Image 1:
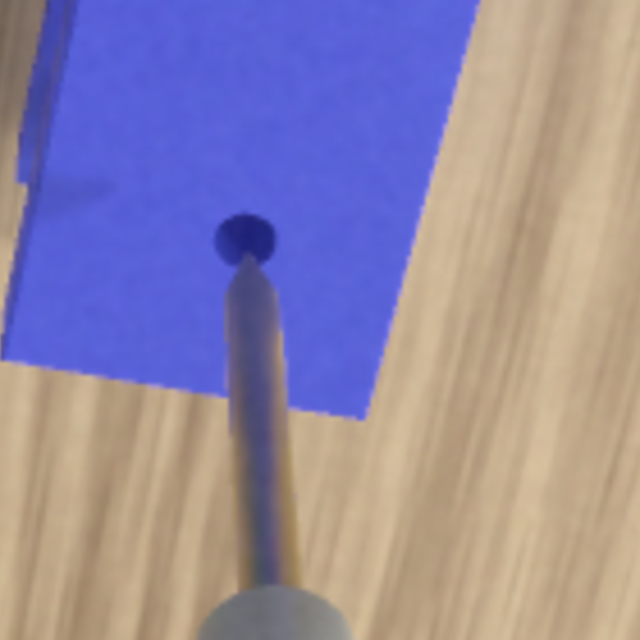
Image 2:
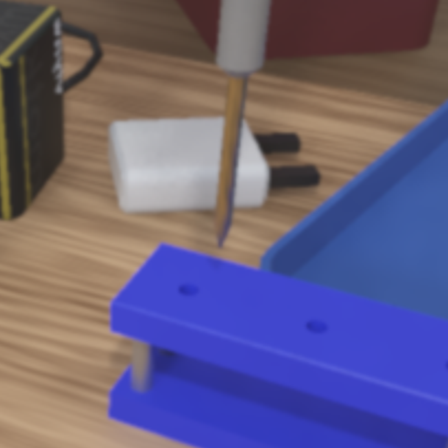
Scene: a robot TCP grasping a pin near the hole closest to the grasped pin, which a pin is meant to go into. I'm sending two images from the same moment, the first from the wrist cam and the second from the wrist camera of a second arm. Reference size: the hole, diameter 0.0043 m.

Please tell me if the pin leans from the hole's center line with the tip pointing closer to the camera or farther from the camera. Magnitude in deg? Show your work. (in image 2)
If it were straight, the pin would be seen about 58° from end-on
It's seen about 58° from end-on
Its back end leans 58 - 58 = 0°
Answer: 0°

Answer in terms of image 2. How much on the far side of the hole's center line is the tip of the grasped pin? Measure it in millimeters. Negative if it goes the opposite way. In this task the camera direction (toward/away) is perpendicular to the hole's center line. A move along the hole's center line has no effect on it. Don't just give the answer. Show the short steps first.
Image 2: tip at (220, 247), hole at (188, 289)
Image 1: tip at (248, 256), hole at (245, 241)
Let g be the gap along the axis, d the offset away from image 2's camera, and s the offset to the right in image 2
s ≈ 5.6 mm
In image 2 it looks 8.9 mm out along the axis: 0.82 g + 0.57 d - 0.01 s = 8.9
In image 1 it looks 0.1 mm across the axis (right is positive): -1.0 d - 0.07 s = 0.1
Solving: g = 11.3 mm, d = -0.5 mm
Answer: -0.5

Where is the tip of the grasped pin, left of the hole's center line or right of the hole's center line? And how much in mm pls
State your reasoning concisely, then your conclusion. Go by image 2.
Tip at (220, 247), hole at (188, 289)
Gap along the axis ≈ 11.2 mm
Pushed straight in, it lands at (215, 293)
Its miss has a component of 27.1 px right
Scale that way ≈ 4.83 px/mm
Offset = 27.1 / 4.83 = 5.6 mm
Answer: 5.6 mm right
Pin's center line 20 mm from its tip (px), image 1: (261, 446)
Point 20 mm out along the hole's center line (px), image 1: (256, 414)
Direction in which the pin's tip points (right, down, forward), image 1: [0.00, -0.40, 0.92]
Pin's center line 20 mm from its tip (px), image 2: (230, 154)
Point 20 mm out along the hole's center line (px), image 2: (195, 204)
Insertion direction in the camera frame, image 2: [-0.02, 0.74, 0.67]
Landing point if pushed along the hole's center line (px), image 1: (242, 167)

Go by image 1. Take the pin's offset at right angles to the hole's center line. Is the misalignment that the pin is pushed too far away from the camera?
No

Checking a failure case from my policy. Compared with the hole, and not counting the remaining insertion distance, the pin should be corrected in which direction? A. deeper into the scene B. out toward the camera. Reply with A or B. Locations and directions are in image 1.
A

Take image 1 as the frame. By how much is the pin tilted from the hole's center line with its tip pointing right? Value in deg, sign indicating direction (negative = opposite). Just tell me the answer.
0
